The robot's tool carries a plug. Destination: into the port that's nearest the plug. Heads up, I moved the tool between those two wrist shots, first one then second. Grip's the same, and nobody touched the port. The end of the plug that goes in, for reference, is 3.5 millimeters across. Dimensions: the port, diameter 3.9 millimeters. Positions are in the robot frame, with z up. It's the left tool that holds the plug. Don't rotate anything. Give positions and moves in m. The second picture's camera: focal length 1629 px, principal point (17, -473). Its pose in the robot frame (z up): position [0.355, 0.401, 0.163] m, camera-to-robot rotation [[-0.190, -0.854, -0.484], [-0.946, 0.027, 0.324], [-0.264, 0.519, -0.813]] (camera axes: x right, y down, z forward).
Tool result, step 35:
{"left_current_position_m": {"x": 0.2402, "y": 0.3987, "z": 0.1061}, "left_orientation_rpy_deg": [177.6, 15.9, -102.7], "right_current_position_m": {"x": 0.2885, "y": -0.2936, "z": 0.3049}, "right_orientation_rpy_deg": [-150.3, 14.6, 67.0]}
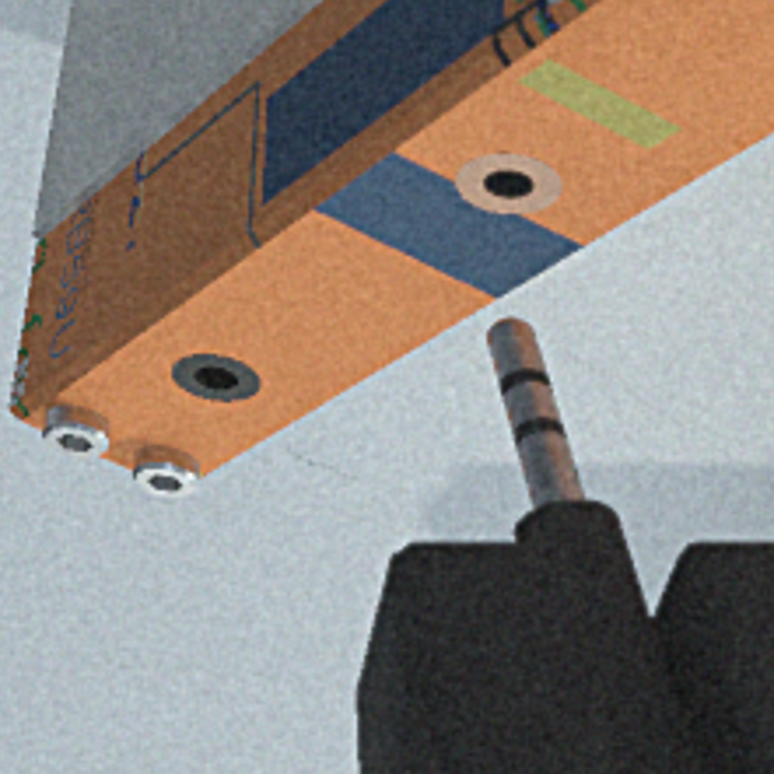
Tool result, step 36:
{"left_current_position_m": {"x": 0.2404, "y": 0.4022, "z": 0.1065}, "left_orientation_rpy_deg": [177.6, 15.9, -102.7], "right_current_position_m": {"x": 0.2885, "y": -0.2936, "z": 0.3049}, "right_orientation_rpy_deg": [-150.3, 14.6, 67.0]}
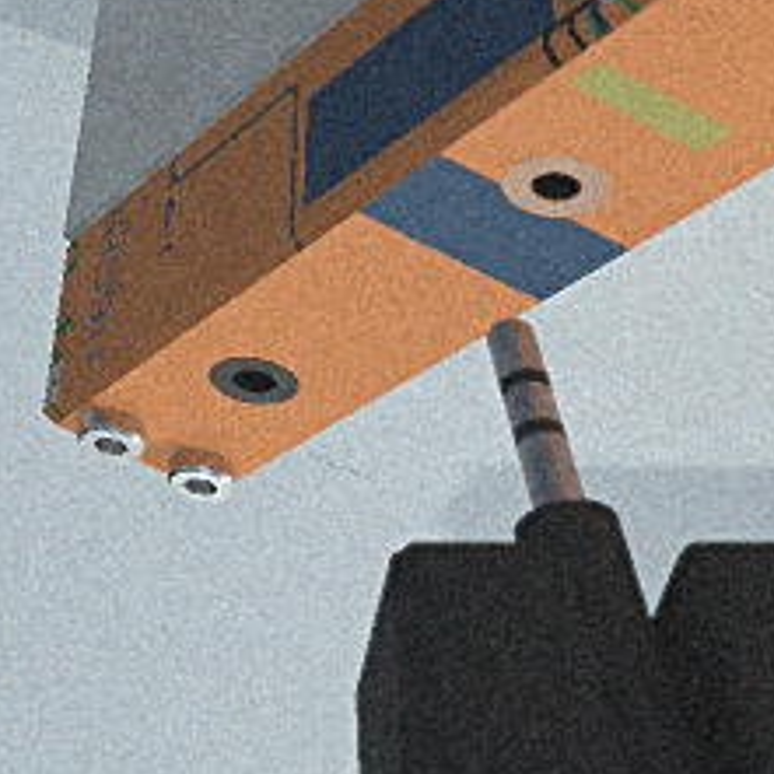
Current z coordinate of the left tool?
0.1065 m

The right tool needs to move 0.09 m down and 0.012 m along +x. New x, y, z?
{"x": 0.3005, "y": -0.2936, "z": 0.2149}
